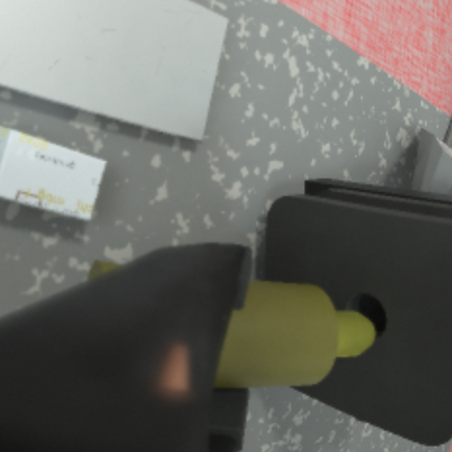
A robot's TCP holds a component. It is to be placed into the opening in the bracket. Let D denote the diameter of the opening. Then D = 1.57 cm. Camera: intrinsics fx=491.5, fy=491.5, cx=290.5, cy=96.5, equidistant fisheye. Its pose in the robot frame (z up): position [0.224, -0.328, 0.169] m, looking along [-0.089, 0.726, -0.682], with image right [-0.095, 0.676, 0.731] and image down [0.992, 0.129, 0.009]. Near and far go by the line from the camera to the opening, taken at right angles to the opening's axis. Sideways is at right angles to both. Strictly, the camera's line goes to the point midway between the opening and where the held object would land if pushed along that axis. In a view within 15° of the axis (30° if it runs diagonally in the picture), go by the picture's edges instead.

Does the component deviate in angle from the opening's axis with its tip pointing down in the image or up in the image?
down
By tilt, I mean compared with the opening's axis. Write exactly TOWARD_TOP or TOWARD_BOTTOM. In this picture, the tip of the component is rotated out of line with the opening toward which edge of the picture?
TOWARD_BOTTOM
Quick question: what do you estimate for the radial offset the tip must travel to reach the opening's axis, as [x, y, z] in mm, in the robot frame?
[-5.2, -0.4, -1.5]
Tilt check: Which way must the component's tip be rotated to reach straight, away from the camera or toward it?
The tip must be rotated 5.8° away from the camera.
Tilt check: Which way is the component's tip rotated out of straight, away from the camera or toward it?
The tip is rotated 5.8° toward the camera.
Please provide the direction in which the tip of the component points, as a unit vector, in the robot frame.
[0.13, 0.95, 0.29]
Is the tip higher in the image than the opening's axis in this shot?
no
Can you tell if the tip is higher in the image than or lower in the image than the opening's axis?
lower
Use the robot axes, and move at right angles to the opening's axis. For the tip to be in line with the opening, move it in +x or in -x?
-x
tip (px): (364, 333)
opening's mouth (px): (365, 316)
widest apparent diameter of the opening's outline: 46 px
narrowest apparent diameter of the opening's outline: 37 px
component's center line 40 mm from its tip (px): (256, 334)
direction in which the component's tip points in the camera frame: [0.84, 0.26, 0.47]
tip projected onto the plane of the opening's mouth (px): (368, 331)
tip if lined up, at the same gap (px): (362, 318)
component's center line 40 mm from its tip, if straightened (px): (279, 376)
